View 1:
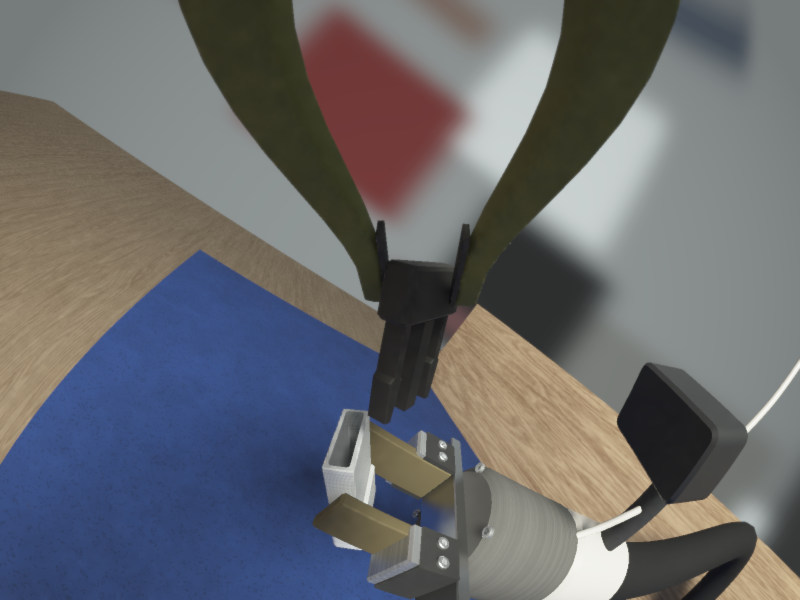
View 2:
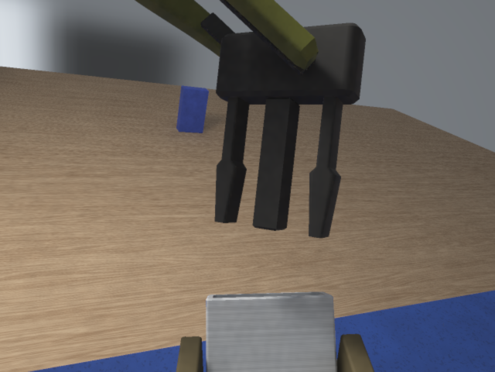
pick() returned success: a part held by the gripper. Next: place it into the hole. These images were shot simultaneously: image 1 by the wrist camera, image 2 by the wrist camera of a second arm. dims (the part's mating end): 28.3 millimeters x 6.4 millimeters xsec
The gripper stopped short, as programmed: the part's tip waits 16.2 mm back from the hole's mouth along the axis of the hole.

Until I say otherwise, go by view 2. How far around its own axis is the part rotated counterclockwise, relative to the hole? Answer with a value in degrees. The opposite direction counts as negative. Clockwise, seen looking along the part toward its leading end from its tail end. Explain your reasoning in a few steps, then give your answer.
Across its leading end, its midline runs from (220, 221) to (325, 237)
Matched to the hole, that would run from (212, 222) to (325, 234)
So it's rolled about 29° clockwise
So: -29
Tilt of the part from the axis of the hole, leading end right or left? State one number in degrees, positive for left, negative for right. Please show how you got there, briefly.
Leading end at (269, 228)
30 mm back along its center line: (284, 95)
If it were straight, that would be at (265, 101)
The difference has a component of 17.9 px right
At about 4.35 px/mm, that's 17.9 / 4.35 = 4.1 mm
Its tail end leans asin(4.1 / 30) = 8° that way, so its leading end points left
So: 8
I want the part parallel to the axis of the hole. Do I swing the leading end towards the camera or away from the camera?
Towards
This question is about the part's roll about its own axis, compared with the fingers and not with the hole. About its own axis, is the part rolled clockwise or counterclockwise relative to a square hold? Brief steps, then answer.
Across its leading end, its midline runs from (220, 221) to (325, 237)
Square in the fingers, that would run from (212, 222) to (325, 234)
So it's rolled about 29° clockwise
So: Clockwise
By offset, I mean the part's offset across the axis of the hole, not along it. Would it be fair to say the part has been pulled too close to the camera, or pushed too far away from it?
pulled
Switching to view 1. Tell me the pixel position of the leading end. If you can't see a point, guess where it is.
(400, 405)
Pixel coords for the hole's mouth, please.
(347, 436)
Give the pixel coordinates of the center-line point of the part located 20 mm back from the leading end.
(414, 345)
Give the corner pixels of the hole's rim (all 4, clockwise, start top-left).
(346, 410), (364, 412), (349, 467), (327, 465)
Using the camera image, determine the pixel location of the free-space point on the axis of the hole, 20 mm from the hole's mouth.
(344, 388)
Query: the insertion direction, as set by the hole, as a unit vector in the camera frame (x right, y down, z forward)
[-0.02, 0.95, 0.31]
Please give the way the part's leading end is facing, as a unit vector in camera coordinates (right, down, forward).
[-0.19, 0.96, 0.20]
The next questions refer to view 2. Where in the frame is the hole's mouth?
(268, 294)
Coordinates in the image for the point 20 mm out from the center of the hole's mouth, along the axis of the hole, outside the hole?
(266, 218)
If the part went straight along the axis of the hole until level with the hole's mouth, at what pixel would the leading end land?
(272, 303)
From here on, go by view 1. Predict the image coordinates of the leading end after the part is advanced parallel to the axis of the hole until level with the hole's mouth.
(399, 443)
